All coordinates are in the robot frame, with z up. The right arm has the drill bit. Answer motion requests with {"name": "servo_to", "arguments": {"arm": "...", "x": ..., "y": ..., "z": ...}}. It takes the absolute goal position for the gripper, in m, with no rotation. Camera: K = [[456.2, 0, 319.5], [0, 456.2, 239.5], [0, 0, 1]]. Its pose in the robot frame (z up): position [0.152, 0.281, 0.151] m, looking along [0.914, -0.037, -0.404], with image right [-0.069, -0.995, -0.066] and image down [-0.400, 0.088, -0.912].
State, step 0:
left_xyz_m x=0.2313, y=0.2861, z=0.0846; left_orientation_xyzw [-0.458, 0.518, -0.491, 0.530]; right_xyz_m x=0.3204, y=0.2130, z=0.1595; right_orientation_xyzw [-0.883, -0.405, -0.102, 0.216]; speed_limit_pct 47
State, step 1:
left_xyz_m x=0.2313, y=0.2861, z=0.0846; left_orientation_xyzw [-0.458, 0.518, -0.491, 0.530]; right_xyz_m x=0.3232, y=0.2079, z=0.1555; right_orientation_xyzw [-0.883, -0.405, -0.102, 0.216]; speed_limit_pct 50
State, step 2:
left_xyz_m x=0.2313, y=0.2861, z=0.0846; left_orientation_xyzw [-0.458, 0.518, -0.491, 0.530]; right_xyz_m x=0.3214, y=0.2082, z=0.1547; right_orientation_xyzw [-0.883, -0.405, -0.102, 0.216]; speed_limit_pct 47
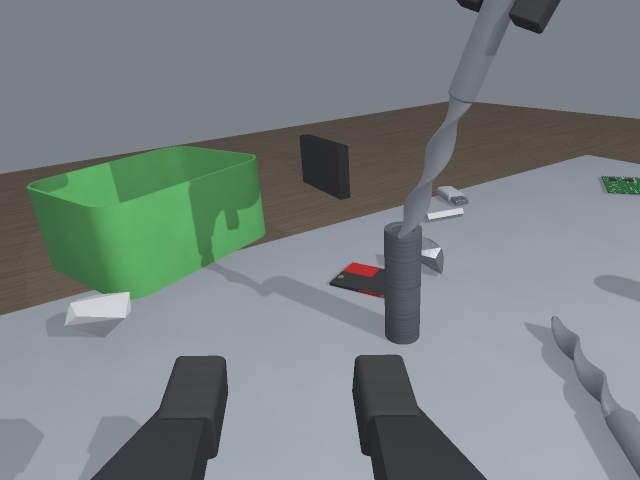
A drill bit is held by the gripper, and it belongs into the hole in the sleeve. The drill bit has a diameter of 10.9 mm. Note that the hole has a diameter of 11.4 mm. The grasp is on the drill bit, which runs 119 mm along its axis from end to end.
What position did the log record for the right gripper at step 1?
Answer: x=0.3232, y=0.2079, z=0.1555
